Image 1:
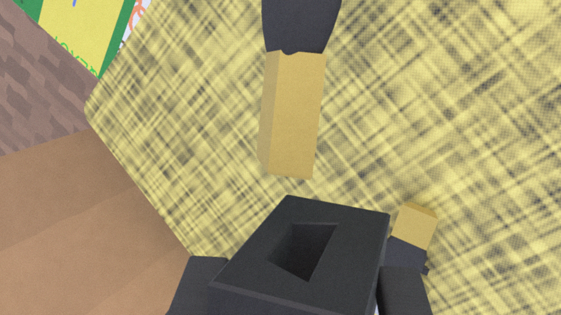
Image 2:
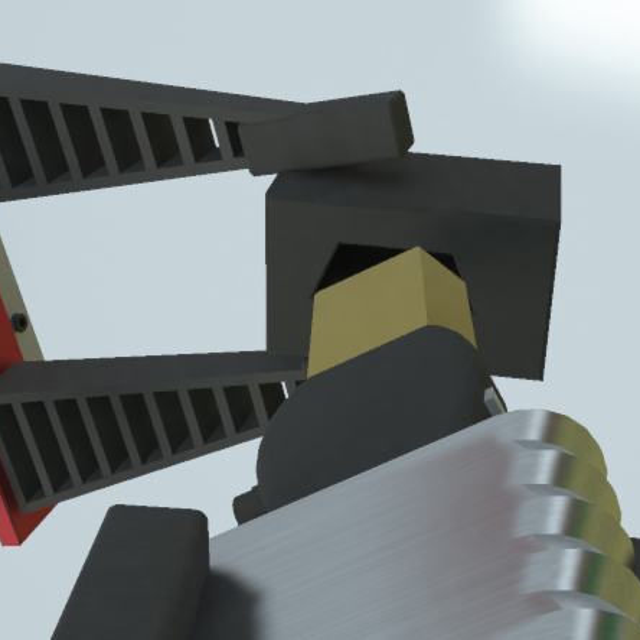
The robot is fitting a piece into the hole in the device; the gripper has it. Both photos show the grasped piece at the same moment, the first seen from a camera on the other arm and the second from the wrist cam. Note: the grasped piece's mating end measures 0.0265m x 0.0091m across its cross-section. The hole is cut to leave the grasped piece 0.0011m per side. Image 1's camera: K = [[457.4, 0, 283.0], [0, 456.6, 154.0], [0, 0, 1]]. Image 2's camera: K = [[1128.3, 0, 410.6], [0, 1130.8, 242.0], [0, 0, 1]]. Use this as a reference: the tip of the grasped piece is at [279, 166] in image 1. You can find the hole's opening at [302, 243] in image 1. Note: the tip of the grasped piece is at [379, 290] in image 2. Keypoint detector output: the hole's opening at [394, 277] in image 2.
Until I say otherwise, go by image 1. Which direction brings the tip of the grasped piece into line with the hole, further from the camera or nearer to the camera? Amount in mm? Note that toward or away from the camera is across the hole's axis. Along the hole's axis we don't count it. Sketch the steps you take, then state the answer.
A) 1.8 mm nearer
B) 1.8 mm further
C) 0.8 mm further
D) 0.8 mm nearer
Image 1: tip at [279, 166], hole at [302, 243]
Image 2: tip at [379, 290], hole at [394, 277]
Let g be the gap along the axis, d the offset away from image 1's camera, and s the offset to the right in image 1
s ≈ -6.8 mm
In image 1 it looks 17.7 mm out along the axis: 0.87 g + 0.49 d + 0.02 s = 17.7
In image 2 it looks -1.7 mm across the axis (right is positive): 0.88 d + 0.48 s = -1.7
Solving: g = 19.5 mm, d = 1.8 mm
Answer: A

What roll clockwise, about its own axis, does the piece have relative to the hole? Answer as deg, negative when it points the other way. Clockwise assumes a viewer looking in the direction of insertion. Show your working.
Across its tip, its midline runs from [262, 165] to [297, 167]
Matched to the hole, that would run from [263, 163] to [296, 169]
So it's rolled about 29° anticlockwise
Answer: -29

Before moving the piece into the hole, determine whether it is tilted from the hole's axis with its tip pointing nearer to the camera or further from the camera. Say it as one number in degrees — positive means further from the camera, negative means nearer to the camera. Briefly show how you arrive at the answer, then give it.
If it were straight, the piece would be seen about 70° from end-on
It's seen about 79° from end-on
Its back end leans 79 - 70 = 9° further from the camera, so its tip points nearer to the camera
Answer: -9

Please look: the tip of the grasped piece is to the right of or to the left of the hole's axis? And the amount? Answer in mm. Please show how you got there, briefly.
Tip at [279, 166], hole at [302, 243]
Gap along the axis ≈ 19.4 mm
Pushed straight in, it lands at [275, 238]
Its miss has a component of 27.3 px to the left
Scale that way ≈ 3.99 px/mm
Offset = 27.3 / 3.99 = 6.8 mm
Answer: 6.8 mm left
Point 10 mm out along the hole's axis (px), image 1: [305, 207]
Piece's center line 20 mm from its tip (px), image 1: [288, 82]
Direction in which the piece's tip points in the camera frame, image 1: [-0.11, 0.98, 0.17]
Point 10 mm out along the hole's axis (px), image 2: [386, 302]
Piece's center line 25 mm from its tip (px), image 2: [381, 370]
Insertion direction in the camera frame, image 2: [0.12, -0.41, 0.91]
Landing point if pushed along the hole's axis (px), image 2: [394, 242]
